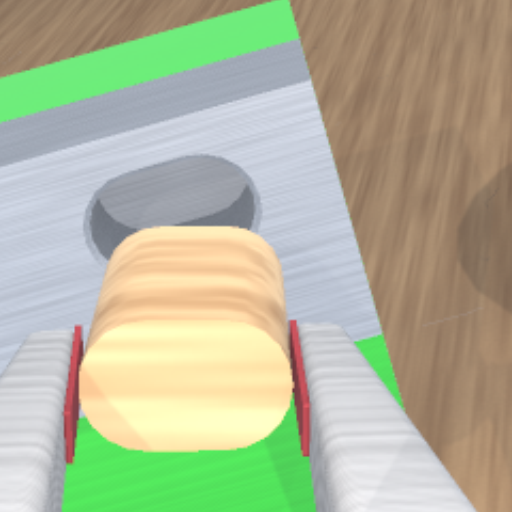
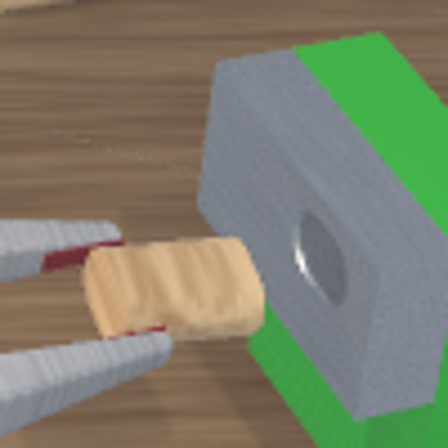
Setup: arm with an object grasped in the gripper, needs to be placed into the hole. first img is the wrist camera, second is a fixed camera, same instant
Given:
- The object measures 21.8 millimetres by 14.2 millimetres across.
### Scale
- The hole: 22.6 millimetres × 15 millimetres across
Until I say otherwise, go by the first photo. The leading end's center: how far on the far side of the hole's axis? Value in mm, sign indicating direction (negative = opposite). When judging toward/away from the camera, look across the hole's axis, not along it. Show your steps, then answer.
The first photo: leading end at [194, 281], hole at [172, 219]
The second photo: leading end at [241, 285], hole at [320, 259]
Let g be the gap along the axis, d the offset away from the first photo's camera, and s the offset to the right in the first photo
s ≈ 2.7 mm
In the first photo it looks 7.6 mm out along the axis: 0.41 g + 0.91 d - 0.02 s = 7.6
In the second photo it looks 16.9 mm out along the axis: 0.9 g + 0.36 d - 0.23 s = 16.9
Solving: g = 19.6 mm, d = -0.4 mm
Final answer: -0.4
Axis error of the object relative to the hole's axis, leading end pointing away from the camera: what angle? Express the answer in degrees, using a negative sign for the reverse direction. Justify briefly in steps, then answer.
If it were straight, the object would be seen about 27° from end-on
It's seen about 20° from end-on
Its rear end leans 27 - 20 = 7° closer to the camera, so its leading end points farther from the camera
Final answer: 7
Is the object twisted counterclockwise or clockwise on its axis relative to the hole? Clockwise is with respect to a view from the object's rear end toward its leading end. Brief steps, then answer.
Across its leading end, its midline runs from [106, 282] to [282, 280]
Matched to the hole, that would run from [109, 305] to [279, 258]
So it's rolled about 16° clockwise
Final answer: Clockwise
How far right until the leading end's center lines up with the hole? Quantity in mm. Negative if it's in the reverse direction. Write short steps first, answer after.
Leading end at [194, 281], hole at [172, 219]
Gap along the axis ≈ 19.5 mm
Pushed straight in, it lands at [192, 216]
Its miss has a component of 19.8 px right
Scale that way ≈ 7.43 px/mm
Offset = 19.8 / 7.43 = 2.7 mm
Final answer: -2.7
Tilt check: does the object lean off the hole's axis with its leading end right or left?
Right
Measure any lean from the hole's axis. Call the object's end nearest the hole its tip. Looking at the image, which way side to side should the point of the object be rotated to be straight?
Left
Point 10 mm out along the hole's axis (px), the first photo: [172, 251]
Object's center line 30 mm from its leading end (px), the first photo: [185, 381]
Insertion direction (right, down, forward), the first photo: [-0.07, -0.33, 0.94]
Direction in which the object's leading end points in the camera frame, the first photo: [-0.03, -0.21, 0.98]
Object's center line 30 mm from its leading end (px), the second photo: [110, 297]
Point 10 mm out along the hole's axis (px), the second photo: [277, 267]
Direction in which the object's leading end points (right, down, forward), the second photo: [0.90, -0.07, 0.43]
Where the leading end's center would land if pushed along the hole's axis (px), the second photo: [325, 267]
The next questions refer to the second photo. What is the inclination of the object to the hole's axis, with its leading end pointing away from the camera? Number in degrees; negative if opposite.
5
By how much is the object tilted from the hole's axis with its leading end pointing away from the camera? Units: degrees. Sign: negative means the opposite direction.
5
